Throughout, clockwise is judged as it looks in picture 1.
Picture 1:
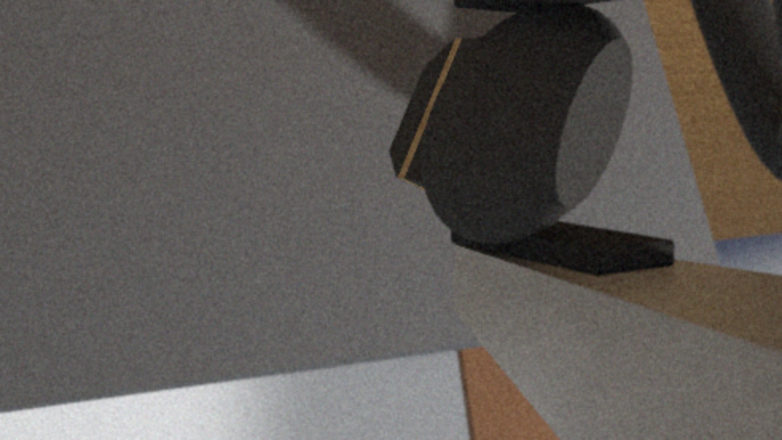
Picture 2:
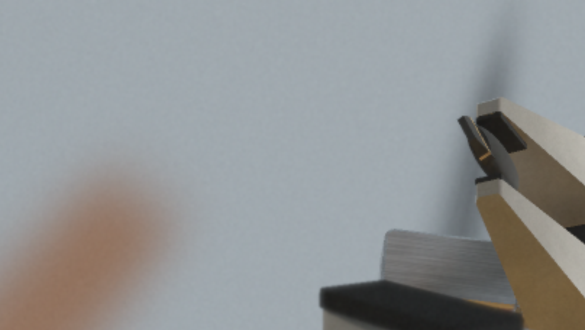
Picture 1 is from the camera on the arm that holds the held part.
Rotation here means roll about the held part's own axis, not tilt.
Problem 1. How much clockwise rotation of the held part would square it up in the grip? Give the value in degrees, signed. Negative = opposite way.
-24
